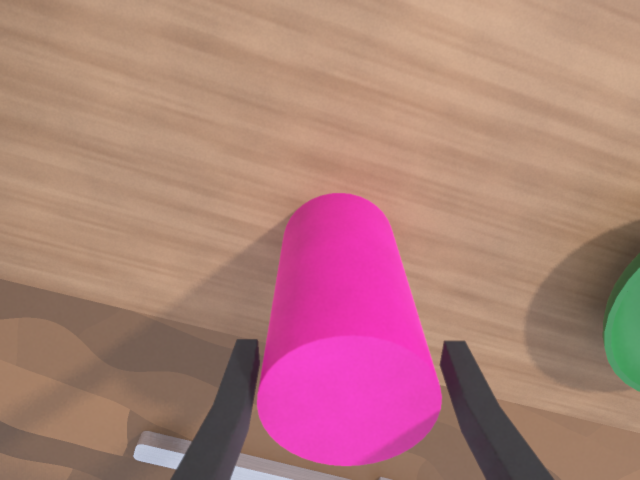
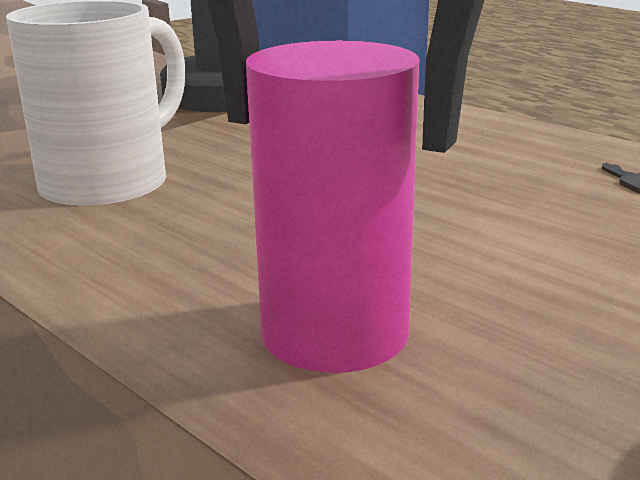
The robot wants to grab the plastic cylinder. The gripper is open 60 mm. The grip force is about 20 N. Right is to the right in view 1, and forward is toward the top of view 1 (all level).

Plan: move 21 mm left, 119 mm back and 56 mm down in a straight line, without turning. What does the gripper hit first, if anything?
Nothing
